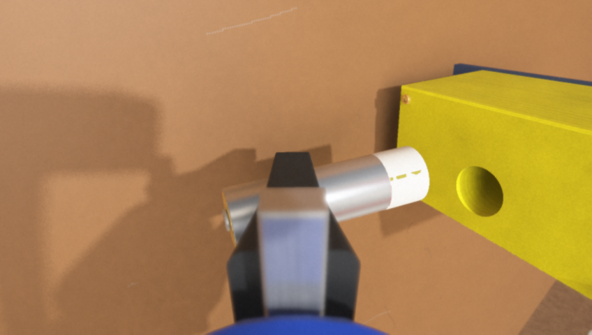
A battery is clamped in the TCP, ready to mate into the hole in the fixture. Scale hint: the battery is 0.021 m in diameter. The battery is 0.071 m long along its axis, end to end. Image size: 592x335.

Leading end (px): (411,173)
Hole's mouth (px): (478,191)
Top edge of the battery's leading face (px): (402,147)
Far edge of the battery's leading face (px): (398,179)
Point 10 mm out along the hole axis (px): (461,198)
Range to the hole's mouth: 16.4 cm
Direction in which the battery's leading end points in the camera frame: [0.94, -0.21, 0.26]
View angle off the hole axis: 42.1°
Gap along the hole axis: 31.0 mm
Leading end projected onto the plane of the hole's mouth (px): (468,154)
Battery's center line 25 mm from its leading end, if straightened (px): (357,190)
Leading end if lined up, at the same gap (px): (422,213)
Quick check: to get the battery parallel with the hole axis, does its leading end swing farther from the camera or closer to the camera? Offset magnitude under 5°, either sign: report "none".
Farther
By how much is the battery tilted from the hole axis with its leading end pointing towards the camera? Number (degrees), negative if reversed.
7.4
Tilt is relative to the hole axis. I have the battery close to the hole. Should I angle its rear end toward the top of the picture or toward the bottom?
Bottom
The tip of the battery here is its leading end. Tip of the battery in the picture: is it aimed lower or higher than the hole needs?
lower
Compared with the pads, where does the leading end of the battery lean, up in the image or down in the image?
Up
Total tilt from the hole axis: 8.3°
